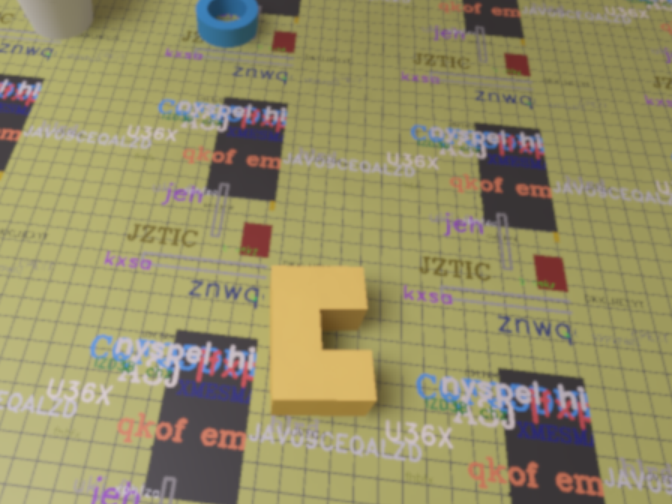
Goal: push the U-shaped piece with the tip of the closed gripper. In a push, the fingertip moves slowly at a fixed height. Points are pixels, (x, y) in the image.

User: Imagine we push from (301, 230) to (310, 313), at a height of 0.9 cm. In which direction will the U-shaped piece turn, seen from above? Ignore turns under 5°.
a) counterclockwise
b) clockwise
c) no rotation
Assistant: c

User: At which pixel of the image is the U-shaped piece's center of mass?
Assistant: (313, 339)
